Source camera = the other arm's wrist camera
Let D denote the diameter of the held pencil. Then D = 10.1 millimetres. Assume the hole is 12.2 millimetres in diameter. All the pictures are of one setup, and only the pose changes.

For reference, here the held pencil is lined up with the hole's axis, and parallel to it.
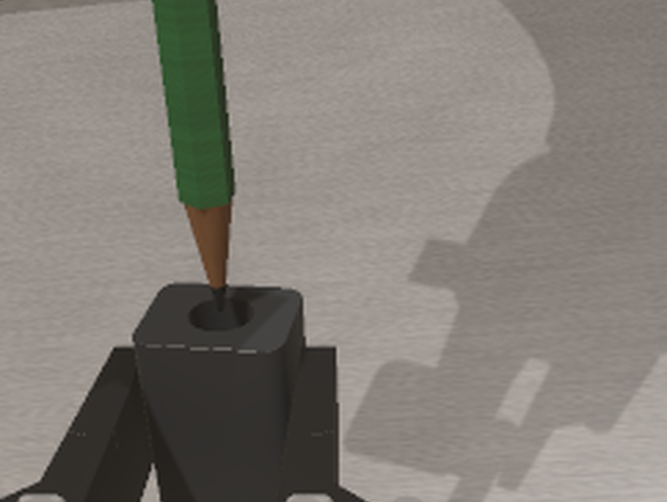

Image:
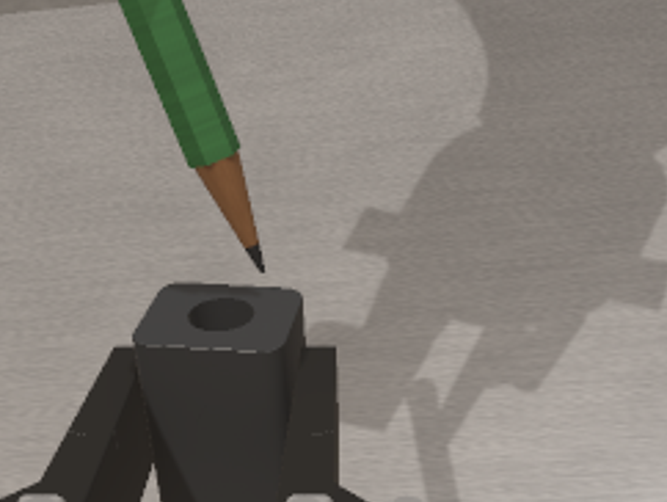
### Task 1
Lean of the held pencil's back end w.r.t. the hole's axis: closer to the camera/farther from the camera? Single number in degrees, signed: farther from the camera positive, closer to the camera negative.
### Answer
12.3
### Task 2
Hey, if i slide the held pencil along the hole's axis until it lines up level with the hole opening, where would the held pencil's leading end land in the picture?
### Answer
(264, 295)
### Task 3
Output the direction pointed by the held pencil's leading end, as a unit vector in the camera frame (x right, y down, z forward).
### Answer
[0.32, 0.85, 0.41]
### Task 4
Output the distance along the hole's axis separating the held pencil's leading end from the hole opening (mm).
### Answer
5.0

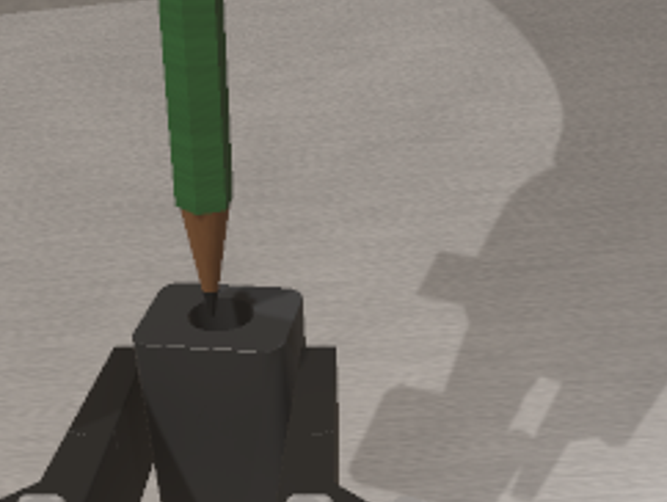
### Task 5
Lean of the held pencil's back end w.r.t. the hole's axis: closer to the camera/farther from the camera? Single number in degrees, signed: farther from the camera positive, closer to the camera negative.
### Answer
-2.0
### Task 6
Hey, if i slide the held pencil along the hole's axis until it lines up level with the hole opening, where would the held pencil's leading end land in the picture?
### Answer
(212, 321)
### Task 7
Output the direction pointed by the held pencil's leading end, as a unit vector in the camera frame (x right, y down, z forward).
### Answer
[-0.05, 0.80, 0.60]
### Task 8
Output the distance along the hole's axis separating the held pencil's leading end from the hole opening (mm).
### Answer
1.4

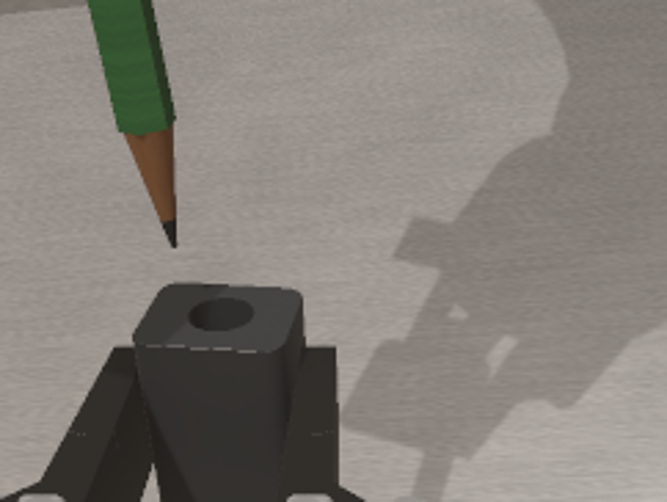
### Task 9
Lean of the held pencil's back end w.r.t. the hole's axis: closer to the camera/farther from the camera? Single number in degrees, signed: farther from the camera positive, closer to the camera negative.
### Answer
3.3
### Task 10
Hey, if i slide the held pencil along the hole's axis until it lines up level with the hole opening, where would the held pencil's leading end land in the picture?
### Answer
(182, 304)
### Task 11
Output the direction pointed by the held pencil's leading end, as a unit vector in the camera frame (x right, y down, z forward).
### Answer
[0.09, 0.84, 0.54]
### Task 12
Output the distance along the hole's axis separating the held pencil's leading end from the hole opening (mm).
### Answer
11.9

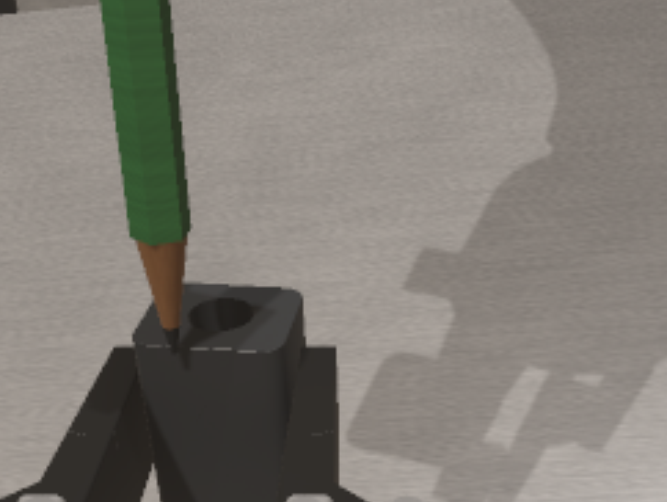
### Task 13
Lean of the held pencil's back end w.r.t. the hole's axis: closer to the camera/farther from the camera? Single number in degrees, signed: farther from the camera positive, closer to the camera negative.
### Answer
2.4
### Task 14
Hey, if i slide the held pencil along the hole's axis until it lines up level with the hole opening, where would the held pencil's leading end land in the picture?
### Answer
(174, 354)
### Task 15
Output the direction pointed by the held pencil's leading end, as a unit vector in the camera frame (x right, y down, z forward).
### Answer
[-0.01, 0.84, 0.54]
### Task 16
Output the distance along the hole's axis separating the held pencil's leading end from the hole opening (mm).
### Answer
0.2

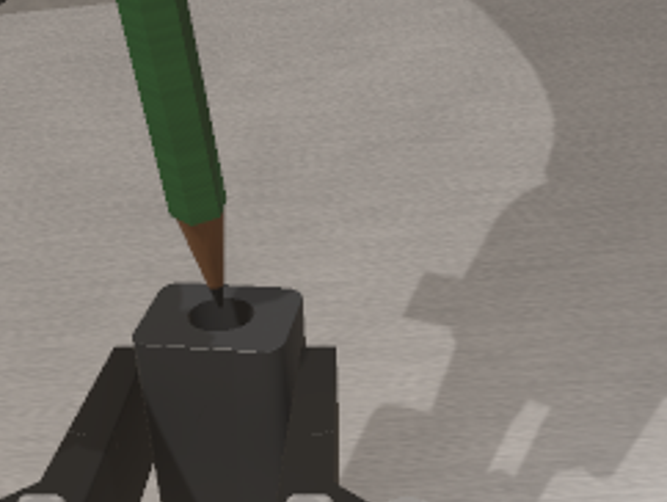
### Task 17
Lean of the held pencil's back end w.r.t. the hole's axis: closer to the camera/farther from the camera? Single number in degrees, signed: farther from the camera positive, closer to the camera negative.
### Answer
-12.0
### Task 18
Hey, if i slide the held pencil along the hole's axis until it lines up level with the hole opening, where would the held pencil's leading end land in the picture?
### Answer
(221, 313)
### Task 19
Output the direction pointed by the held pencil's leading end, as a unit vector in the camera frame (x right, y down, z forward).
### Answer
[0.04, 0.67, 0.74]
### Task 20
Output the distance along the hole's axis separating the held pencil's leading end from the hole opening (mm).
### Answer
1.5

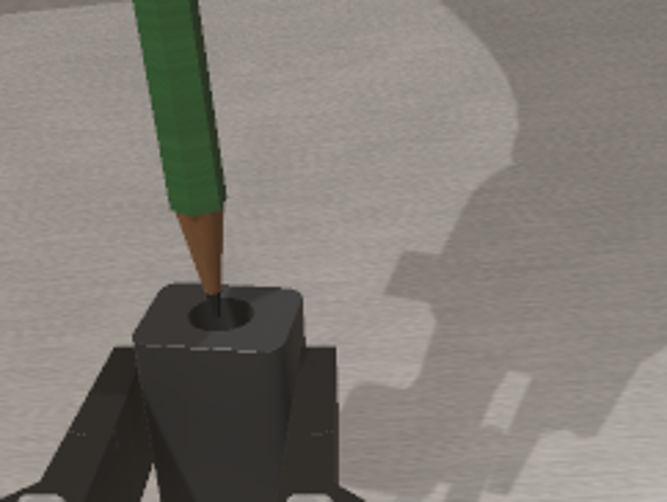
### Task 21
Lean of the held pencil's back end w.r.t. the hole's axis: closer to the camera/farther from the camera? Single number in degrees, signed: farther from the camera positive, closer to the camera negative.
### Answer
-0.1
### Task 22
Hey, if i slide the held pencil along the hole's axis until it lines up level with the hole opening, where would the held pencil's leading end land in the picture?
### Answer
(217, 318)
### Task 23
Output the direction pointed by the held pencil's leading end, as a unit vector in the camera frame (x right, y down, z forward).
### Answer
[0.04, 0.81, 0.58]
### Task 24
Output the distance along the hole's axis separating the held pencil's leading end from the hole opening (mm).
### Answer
0.2

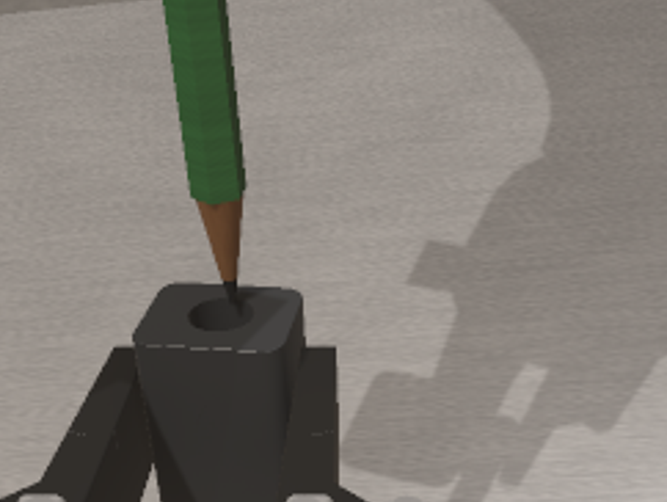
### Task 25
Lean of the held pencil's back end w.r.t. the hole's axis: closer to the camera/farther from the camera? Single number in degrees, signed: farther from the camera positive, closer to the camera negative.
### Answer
-1.1
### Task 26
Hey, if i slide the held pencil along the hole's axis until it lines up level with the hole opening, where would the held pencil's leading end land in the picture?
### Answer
(232, 304)
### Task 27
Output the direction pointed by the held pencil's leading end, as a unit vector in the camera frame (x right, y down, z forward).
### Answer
[0.02, 0.80, 0.59]
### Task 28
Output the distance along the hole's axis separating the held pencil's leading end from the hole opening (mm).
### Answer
0.2
